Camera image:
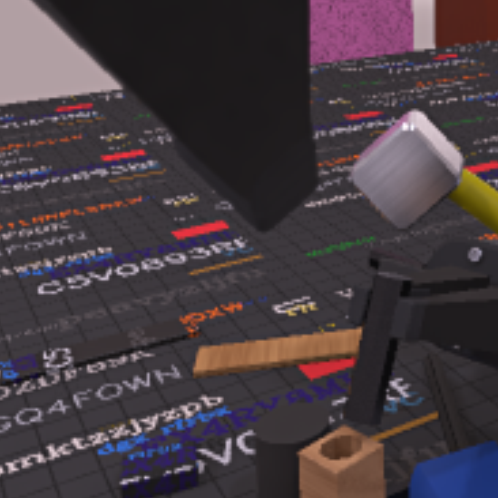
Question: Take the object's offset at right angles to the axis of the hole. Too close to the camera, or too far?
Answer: Too far.
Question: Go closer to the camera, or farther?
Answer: Closer.
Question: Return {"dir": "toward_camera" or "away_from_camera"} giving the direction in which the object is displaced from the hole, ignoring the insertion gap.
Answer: {"dir": "away_from_camera"}
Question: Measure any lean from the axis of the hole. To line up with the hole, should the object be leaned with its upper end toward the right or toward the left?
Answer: Its upper end should be leaned toward the left.
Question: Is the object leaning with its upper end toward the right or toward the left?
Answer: Its upper end is leaning toward the right.
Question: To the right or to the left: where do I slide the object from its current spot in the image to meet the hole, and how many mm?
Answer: To the left, 5.7 mm
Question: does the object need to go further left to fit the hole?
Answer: yes
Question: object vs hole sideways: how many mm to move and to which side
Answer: 5.7 mm, left
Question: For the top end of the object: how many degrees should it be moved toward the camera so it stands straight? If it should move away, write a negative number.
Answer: +15°
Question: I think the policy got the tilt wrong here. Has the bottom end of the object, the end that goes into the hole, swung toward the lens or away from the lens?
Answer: toward
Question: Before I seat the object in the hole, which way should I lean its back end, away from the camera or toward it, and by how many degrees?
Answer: Toward the camera, by 15 degrees.
